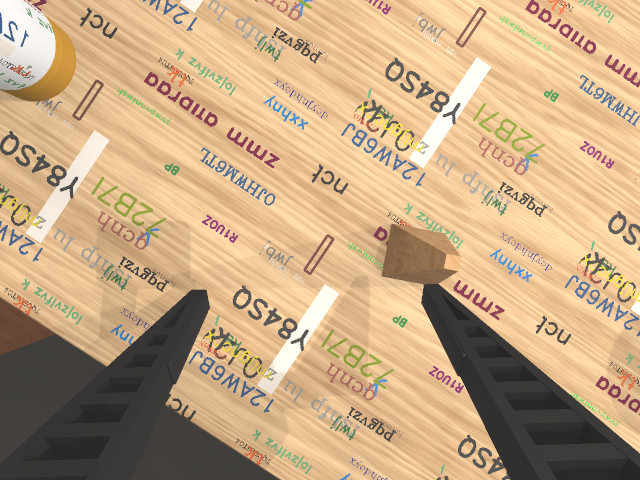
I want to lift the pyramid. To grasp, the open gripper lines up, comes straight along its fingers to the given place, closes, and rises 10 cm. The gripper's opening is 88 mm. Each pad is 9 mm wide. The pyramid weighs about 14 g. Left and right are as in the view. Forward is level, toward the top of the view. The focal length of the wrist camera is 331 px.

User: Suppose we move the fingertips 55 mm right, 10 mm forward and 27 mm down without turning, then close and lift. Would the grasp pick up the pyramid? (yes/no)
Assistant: yes

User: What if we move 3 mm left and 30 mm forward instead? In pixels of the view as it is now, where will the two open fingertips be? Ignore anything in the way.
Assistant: (201, 225) and (415, 221)

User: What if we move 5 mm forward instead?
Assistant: (208, 285) and (422, 280)

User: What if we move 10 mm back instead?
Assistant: (208, 321) and (422, 316)

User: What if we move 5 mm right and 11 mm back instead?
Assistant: (219, 325) and (433, 320)

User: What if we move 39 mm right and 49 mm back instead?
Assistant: (304, 417) and (514, 411)
